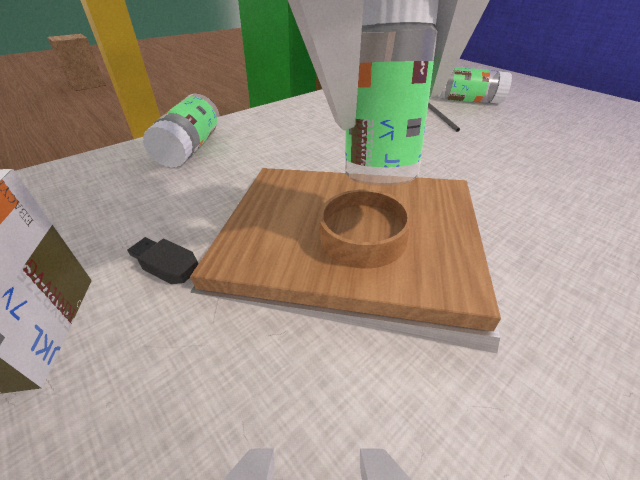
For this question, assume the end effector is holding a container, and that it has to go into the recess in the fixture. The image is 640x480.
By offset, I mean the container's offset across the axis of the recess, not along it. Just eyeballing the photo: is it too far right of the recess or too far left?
It's too far right.

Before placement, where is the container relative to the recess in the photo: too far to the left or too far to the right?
It's too far to the right.

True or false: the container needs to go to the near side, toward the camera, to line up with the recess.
True

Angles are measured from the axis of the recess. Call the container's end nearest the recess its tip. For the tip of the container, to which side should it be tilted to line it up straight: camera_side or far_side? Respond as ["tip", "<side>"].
["tip", "far_side"]

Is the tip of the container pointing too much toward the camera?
Yes
